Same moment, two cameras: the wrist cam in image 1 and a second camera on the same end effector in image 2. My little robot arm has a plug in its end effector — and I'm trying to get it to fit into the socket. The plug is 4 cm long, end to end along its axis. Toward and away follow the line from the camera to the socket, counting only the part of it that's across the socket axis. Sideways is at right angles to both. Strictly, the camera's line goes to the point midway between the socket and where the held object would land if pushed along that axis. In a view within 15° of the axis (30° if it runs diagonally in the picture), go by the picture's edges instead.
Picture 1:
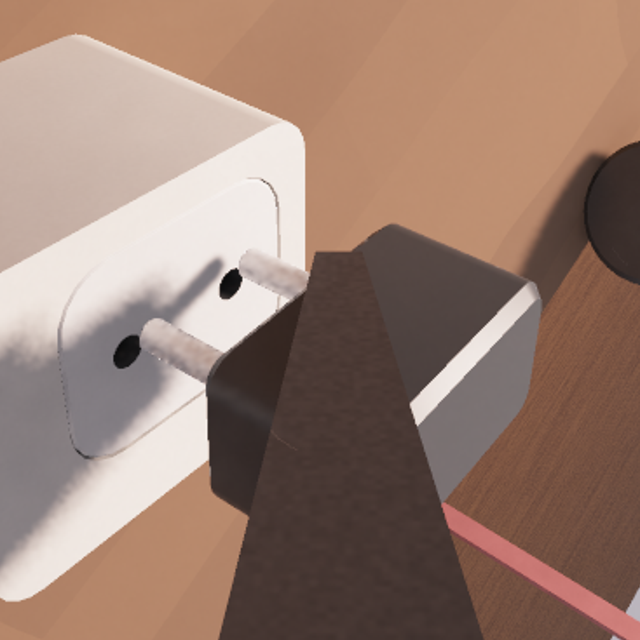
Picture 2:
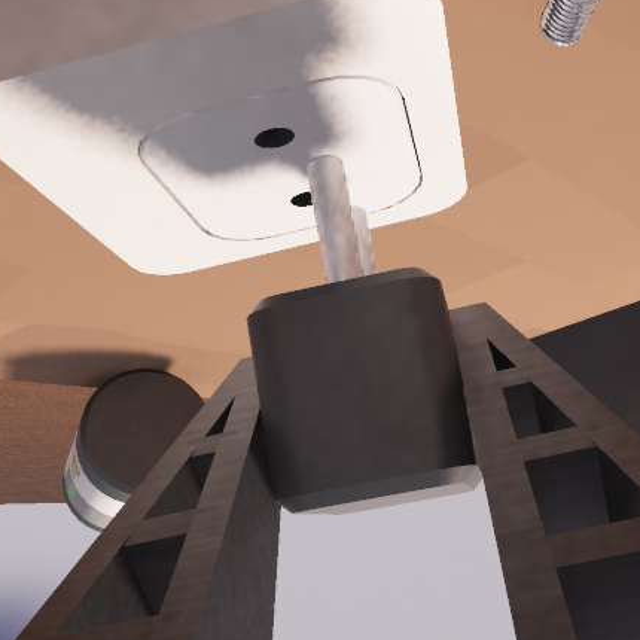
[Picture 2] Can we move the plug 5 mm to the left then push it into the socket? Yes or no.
No. Tilt the plug's tail end 4° toward the viewer, pivoting on its tip. Then make that move, and guide it straight in.

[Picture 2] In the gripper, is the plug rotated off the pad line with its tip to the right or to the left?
right

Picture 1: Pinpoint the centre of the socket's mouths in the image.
[181, 316]

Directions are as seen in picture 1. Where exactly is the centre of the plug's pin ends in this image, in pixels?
[199, 295]

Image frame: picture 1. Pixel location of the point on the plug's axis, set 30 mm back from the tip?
[390, 393]

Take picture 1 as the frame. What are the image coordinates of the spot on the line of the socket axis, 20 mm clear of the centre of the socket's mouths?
[292, 382]

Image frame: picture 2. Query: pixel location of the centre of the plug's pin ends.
[337, 187]

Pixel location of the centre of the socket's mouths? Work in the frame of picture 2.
[292, 170]

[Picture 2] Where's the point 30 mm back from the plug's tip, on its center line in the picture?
[379, 419]

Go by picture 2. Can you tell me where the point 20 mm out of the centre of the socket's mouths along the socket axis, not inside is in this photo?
[319, 317]

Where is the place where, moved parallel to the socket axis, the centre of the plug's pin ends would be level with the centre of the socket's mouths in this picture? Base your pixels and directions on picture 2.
[332, 162]

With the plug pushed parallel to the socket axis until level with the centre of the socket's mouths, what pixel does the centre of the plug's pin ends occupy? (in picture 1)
[180, 284]

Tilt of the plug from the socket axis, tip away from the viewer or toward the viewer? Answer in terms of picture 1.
toward

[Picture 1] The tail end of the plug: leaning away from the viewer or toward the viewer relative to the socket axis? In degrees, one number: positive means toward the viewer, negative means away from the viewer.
-3
